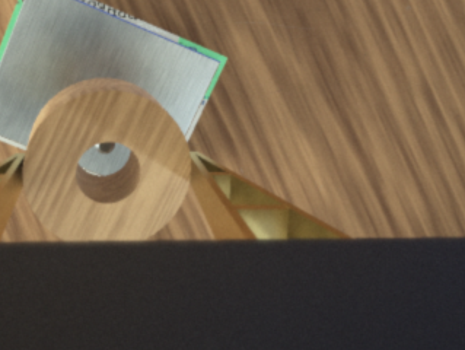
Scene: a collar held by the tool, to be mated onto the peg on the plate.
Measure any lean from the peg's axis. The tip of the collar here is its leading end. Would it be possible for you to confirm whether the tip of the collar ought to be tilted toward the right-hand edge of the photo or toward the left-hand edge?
It ought to be tilted toward the right-hand edge.
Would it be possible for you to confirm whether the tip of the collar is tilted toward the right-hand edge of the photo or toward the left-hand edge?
It is tilted toward the left-hand edge.
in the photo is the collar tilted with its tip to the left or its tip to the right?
left
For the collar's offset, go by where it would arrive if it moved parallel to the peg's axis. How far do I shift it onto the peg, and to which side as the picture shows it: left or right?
0.8 mm to the right
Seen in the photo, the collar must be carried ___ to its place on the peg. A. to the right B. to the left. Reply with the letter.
A
